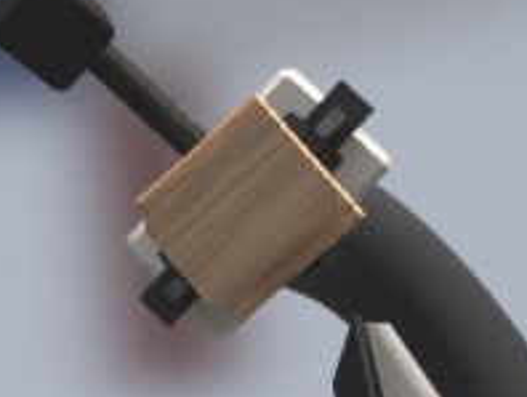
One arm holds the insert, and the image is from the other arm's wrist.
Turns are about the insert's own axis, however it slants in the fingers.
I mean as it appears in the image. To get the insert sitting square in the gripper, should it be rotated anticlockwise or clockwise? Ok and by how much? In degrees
6 degrees anticlockwise

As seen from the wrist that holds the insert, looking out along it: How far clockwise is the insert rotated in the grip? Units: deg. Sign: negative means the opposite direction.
-6

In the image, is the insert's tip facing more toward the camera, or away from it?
Toward
